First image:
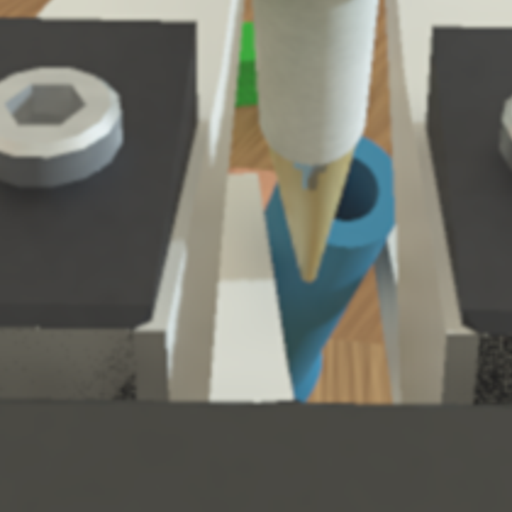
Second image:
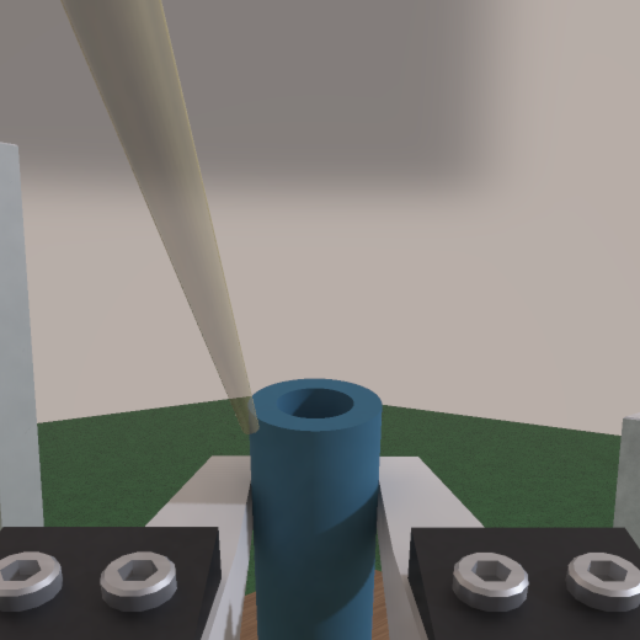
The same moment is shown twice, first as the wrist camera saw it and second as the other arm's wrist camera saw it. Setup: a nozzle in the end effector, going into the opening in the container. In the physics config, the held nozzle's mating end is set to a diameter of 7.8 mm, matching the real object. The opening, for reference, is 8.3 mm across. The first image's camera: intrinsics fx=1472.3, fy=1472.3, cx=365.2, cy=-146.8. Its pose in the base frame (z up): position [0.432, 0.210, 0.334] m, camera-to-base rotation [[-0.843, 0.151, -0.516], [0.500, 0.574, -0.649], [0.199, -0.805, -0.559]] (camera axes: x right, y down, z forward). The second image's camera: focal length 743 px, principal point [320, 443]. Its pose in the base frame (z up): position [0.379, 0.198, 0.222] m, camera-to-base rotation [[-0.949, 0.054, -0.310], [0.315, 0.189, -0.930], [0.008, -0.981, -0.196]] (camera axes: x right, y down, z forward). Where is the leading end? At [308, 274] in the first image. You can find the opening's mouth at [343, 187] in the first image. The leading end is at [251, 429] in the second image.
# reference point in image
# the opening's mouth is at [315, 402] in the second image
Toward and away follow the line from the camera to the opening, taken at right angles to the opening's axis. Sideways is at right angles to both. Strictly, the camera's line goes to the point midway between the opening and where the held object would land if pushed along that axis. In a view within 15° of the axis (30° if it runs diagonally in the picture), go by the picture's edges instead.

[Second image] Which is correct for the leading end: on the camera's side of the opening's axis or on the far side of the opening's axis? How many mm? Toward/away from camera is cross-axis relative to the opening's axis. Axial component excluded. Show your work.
The second image: leading end at [251, 429], opening at [315, 402]
The first image: leading end at [308, 274], opening at [343, 187]
Let g be the gap along the axis, d the offset away from the second image's camera, and s the offset to the right in the second image
s ≈ -6.4 mm
In the second image it looks -2.5 mm out along the axis: 0.92 g + 0.39 d + 0.02 s = -2.5
In the first image it looks 0.9 mm across the axis (right is positive): -0.58 d + 0.82 s = 0.9
Solving: g = 1.9 mm, d = -10.6 mm
=> 10.6 mm to the camera's side

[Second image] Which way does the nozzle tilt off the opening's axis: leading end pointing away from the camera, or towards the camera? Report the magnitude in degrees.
6° away

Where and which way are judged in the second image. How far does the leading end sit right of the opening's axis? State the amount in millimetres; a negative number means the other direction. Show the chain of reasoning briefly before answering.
Leading end at [251, 429], opening at [315, 402]
Gap along the axis ≈ 1.9 mm
Pushed straight in, it lands at [251, 447]
Its miss has a component of 63.9 px left
Scale that way ≈ 10.0 px/mm
Offset = 63.9 / 10.0 = 6.4 mm
=> -6.4
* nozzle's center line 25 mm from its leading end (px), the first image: [310, 198]
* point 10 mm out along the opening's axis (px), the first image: [364, 144]
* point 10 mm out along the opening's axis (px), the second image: [315, 311]
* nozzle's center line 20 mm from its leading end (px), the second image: [182, 217]
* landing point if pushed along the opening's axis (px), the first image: [304, 281]

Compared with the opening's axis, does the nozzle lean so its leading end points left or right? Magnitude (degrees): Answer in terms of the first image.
7° right

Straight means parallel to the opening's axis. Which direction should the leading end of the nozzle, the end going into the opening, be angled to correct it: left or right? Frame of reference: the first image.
left
